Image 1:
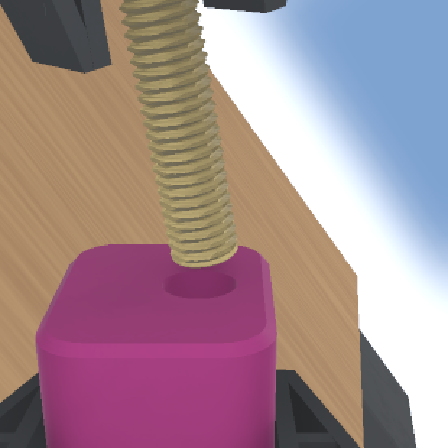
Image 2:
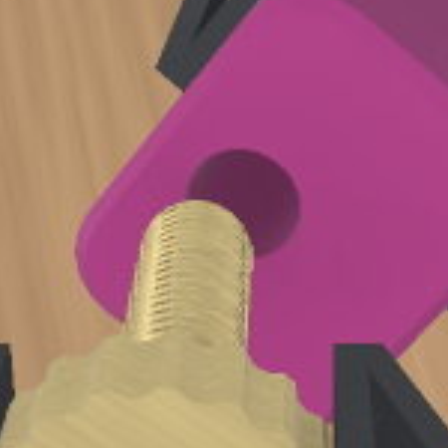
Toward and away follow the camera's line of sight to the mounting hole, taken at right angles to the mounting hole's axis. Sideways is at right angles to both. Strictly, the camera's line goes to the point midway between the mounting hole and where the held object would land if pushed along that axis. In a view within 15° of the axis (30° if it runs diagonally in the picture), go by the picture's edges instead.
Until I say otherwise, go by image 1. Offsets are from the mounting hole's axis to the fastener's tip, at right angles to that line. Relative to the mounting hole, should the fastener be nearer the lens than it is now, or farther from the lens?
Nearer
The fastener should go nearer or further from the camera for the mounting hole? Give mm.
Nearer, 5.9 mm.
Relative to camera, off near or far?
Far
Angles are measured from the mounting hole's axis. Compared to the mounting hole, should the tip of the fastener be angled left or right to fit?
Left.
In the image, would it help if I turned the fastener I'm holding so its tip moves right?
No
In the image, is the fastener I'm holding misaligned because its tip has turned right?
Yes
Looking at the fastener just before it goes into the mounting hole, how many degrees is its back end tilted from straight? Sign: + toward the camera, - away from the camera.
+6°
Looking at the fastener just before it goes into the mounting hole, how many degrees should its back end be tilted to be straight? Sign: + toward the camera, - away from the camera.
-6°
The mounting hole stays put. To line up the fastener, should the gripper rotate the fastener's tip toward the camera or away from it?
Rotate the tip 6° toward the camera.
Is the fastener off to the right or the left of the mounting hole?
It's off to the right.
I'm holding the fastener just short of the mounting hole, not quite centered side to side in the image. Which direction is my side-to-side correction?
Leftward.
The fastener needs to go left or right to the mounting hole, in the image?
Left
